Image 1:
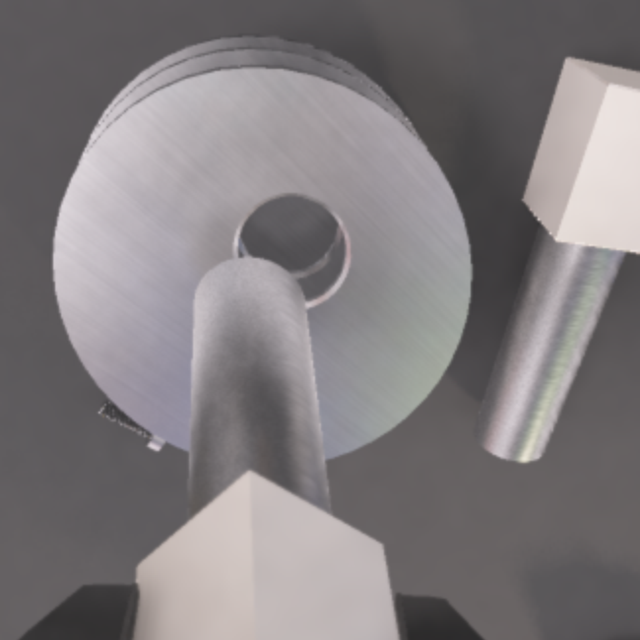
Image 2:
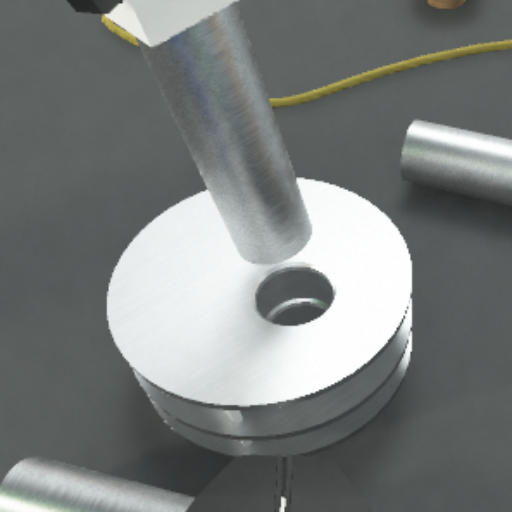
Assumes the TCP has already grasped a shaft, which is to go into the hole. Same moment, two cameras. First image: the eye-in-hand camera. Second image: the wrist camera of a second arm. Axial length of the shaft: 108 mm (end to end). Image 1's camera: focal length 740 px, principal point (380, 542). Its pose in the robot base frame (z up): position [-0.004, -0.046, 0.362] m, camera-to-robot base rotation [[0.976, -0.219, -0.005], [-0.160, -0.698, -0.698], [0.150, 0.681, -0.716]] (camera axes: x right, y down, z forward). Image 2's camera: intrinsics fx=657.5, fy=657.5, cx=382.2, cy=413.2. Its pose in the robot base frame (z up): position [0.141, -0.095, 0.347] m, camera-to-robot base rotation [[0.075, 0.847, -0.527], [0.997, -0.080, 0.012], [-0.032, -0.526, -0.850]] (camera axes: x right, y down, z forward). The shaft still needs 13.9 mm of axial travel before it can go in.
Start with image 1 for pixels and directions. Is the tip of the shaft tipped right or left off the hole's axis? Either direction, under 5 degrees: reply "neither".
neither
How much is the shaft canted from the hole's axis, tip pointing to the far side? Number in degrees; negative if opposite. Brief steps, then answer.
If it were straight, the shaft would be seen about 26° from end-on
It's seen about 34° from end-on
Its tail end leans 34 - 26 = 8° to the far side, so its tip points to the near side
Answer: -8
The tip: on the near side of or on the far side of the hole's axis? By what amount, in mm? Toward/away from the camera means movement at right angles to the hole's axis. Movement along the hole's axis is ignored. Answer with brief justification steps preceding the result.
Image 1: tip at (250, 307), hole at (292, 254)
Image 2: tip at (274, 236), hole at (293, 292)
Let g be the gap along the axis, d the offset away from image 1's camera, and s the offset to the right in image 1
s ≈ -11.2 mm
In image 1 it looks 10.1 mm out along the axis: 0.38 g + 0.92 d + 0.07 s = 10.1
In image 2 it looks 18.6 mm out along the axis: 0.68 g + 0.23 d - 0.69 s = 18.6
Solving: g = 13.9 mm, d = 6.1 mm
Answer: Far side, 6.1 mm
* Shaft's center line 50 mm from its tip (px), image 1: (257, 461)
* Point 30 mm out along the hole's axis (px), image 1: (302, 311)
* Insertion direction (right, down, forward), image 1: [-0.15, -0.68, 0.72]
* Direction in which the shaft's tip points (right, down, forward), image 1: [-0.13, -0.78, 0.61]
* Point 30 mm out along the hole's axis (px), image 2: (278, 222)
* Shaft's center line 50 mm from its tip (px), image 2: (214, 89)
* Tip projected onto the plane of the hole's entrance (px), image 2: (281, 267)
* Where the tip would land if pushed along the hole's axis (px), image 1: (249, 282)
